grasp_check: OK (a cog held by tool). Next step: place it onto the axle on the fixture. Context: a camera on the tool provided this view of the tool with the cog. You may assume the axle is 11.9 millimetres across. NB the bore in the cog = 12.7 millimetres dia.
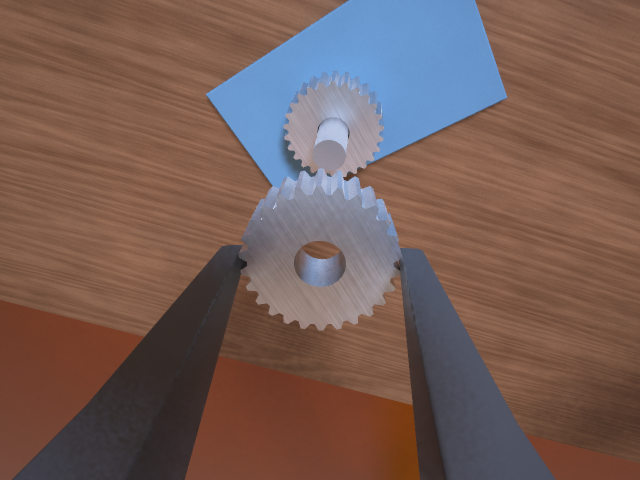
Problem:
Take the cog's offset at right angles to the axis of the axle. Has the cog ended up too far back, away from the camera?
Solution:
Yes

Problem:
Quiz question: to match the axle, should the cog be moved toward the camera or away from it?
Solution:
Toward it

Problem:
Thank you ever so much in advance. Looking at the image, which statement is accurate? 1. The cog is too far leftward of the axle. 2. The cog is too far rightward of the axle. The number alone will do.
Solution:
2

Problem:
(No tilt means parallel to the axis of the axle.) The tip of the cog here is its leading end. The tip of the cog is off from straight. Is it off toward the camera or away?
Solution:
away

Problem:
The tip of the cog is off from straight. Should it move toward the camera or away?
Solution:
toward

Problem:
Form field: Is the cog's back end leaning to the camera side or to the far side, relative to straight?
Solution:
The back end leans 12° to the camera side.
